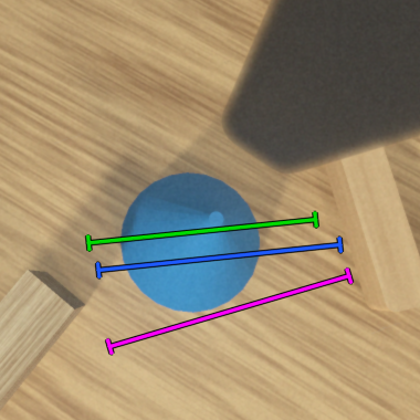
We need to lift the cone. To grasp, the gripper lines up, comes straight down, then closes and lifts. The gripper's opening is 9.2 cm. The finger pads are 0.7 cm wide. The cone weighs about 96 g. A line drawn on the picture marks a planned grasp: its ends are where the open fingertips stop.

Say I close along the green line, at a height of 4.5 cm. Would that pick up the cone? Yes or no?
Yes
